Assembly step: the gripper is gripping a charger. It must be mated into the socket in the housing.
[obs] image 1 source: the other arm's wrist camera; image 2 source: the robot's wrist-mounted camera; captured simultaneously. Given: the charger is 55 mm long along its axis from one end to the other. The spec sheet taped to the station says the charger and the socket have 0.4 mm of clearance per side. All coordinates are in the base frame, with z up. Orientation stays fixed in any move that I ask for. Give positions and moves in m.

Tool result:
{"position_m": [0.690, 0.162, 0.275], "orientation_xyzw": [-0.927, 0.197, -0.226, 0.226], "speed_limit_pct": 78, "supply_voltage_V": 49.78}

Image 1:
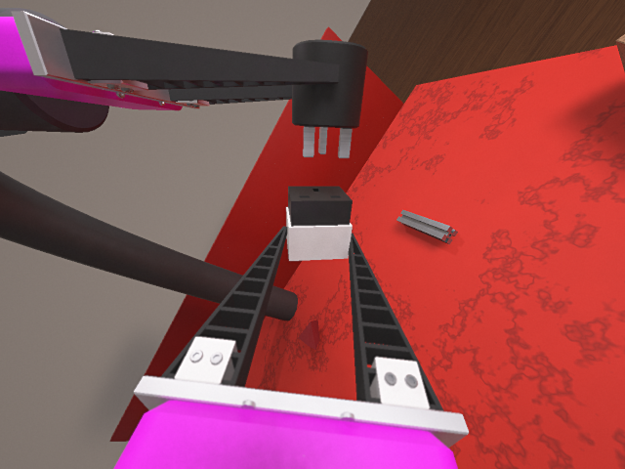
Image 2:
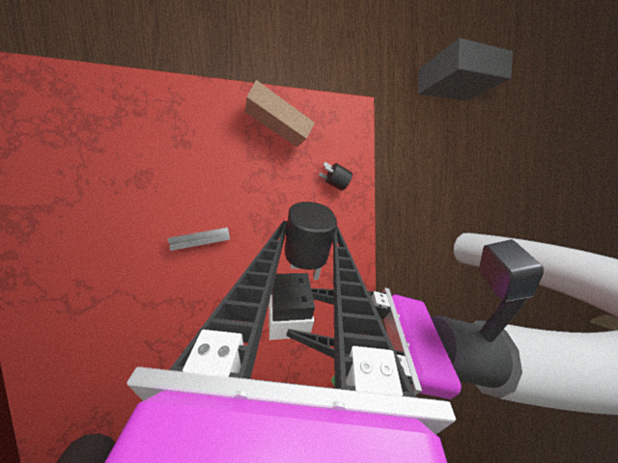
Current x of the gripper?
0.690 m

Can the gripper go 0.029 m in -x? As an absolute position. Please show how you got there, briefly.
Now at [0.690, 0.162, 0.275]
Move by [-0.029, 0.000, 0.000]
x: 0.690 - 0.029 = 0.661
y: 0.162 + 0.000 = 0.162
z: 0.275 + 0.000 = 0.275
Final answer: [0.661, 0.162, 0.275]
